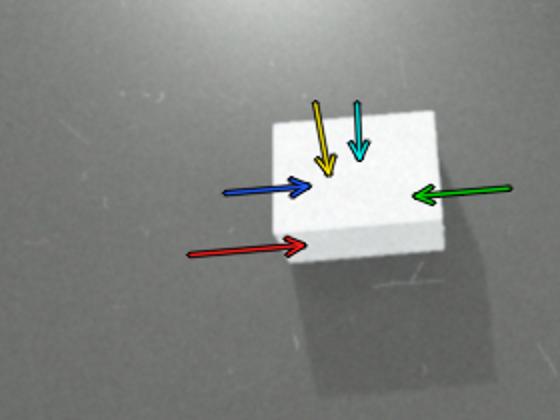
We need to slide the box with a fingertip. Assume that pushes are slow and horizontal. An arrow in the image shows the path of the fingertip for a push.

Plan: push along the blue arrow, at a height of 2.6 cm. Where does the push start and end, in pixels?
From (225, 193) to (307, 186)

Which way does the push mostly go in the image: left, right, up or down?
right

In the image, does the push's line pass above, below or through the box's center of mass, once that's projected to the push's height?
Through it

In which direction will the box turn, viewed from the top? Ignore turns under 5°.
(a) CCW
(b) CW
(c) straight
c
